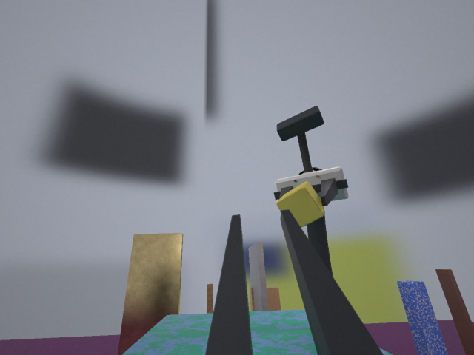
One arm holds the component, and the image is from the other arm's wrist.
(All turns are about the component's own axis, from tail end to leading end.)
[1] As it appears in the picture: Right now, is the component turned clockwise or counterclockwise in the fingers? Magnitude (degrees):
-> 21° counterclockwise
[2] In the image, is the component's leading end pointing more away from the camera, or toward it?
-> Toward
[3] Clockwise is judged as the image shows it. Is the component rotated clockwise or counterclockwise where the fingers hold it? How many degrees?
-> 21° counterclockwise
